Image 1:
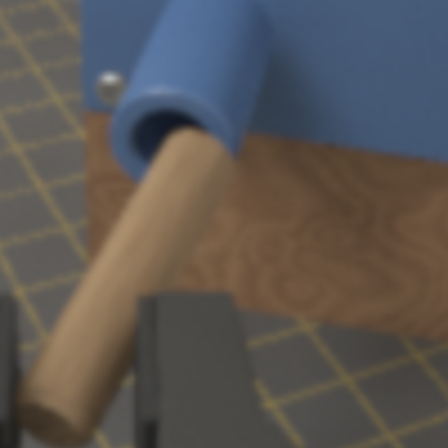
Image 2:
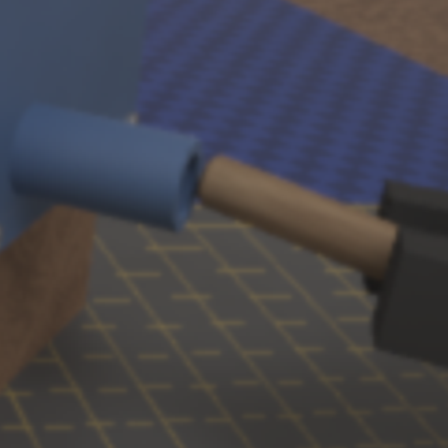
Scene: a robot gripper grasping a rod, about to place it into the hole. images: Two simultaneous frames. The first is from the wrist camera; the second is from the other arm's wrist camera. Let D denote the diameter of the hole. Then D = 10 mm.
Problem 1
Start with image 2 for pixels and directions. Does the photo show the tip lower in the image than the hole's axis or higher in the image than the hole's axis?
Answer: higher
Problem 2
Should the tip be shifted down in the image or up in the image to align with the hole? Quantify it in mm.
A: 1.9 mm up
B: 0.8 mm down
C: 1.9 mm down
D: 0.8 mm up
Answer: C
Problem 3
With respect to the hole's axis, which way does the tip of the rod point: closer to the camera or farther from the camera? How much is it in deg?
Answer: farther, 6 degrees
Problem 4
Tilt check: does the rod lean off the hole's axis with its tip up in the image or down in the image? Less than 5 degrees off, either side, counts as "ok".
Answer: up
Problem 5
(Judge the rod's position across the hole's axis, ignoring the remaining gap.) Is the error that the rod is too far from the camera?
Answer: Yes
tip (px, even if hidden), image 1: (202, 155)
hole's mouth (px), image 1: (171, 145)
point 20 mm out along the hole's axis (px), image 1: (131, 243)
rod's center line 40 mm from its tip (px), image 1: (66, 393)
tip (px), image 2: (206, 178)
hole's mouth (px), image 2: (189, 186)
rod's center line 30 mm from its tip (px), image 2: (367, 244)
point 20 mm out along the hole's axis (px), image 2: (304, 213)
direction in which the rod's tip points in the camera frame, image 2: [-0.80, -0.39, 0.46]
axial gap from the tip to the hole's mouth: 1.8 mm
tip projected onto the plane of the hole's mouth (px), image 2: (196, 176)
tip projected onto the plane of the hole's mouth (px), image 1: (205, 147)
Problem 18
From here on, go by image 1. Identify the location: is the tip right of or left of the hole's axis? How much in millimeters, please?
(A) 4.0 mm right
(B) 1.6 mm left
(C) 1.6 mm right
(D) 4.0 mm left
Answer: A
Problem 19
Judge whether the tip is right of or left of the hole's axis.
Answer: right
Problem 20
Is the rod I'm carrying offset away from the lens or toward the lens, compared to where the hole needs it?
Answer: It's offset toward the lens.
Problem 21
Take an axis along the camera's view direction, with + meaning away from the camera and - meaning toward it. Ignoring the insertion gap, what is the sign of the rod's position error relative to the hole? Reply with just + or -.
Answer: -
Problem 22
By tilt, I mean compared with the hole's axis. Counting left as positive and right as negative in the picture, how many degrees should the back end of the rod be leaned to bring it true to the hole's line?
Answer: -6°
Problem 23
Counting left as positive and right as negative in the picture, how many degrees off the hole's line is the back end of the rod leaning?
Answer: 6°
